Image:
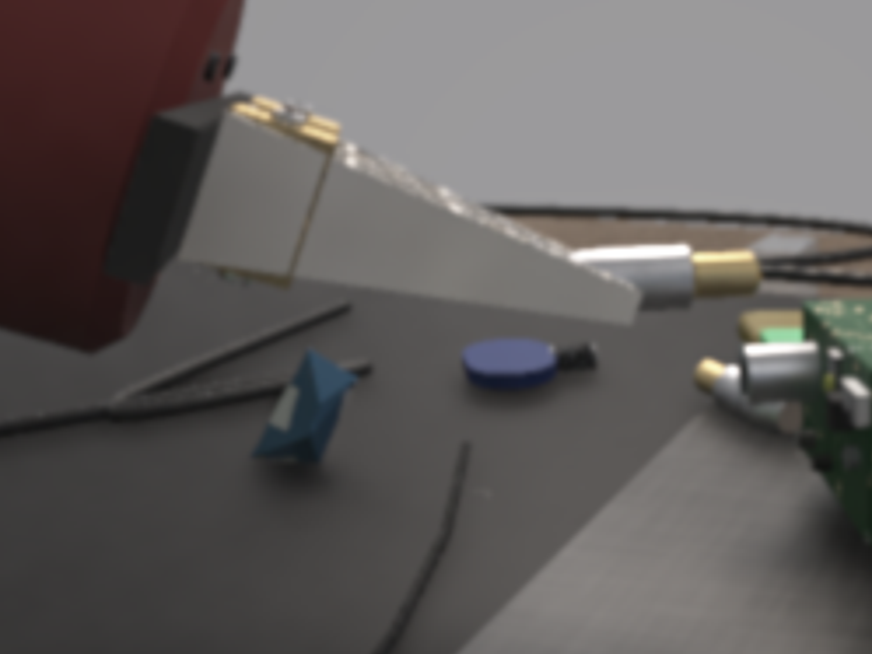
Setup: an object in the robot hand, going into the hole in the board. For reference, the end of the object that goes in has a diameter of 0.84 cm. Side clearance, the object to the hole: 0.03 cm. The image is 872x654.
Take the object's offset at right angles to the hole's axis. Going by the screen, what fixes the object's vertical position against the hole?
Bring it lower

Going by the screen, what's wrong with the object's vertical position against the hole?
It's high

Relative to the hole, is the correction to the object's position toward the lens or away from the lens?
Away from the lens

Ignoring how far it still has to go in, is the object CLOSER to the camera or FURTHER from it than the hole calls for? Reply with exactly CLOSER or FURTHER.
CLOSER
